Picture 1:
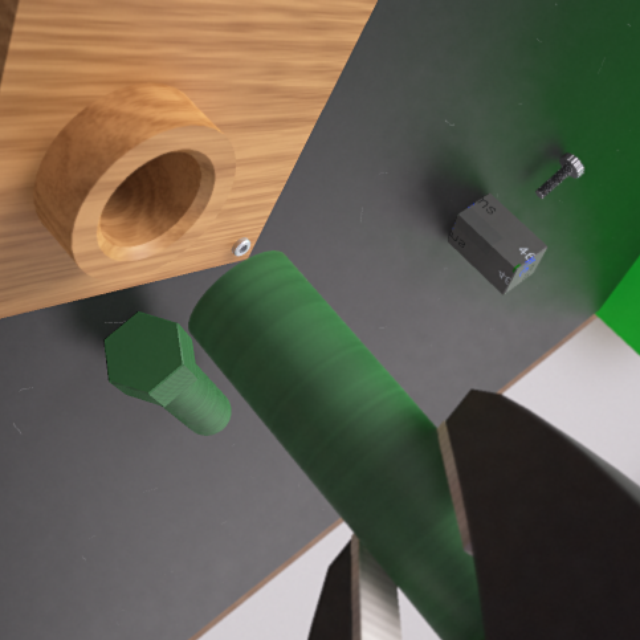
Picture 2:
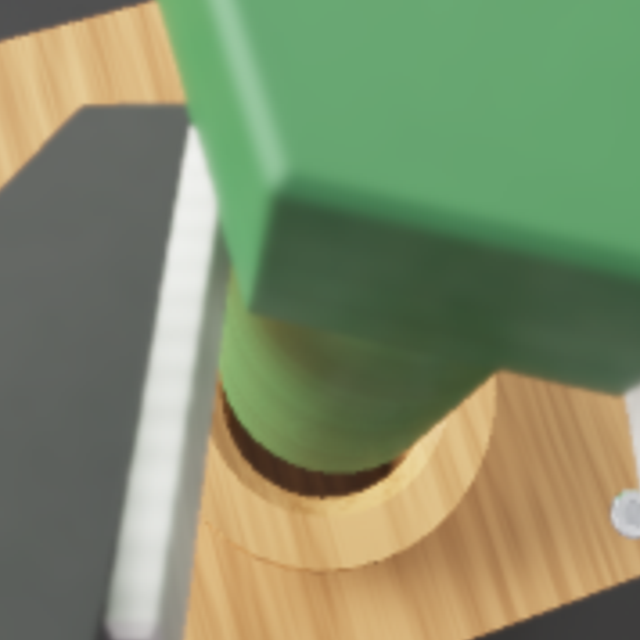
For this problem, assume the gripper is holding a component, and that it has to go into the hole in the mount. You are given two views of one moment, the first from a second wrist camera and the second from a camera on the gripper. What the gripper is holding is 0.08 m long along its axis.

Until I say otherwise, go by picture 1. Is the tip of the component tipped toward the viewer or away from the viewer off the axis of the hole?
Toward
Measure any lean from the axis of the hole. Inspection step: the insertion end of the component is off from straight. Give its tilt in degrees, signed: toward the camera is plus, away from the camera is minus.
2°
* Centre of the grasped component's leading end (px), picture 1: (239, 295)
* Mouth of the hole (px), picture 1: (158, 207)
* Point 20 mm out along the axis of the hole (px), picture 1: (232, 288)
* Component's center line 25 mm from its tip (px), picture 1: (337, 412)
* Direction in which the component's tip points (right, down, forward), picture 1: [-0.63, -0.74, 0.23]
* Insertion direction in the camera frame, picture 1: [-0.65, -0.71, 0.27]
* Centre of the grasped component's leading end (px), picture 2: (338, 347)
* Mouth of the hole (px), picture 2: (326, 386)
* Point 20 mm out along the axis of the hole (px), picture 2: (337, 351)
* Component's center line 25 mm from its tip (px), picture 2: (375, 275)
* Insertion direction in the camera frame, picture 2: [-0.08, 0.40, 0.91]
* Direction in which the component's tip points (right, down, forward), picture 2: [-0.13, 0.42, 0.90]
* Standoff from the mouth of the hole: 22 mm
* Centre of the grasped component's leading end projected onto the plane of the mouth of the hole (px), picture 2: (327, 384)
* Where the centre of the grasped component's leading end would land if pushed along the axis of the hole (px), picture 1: (158, 207)
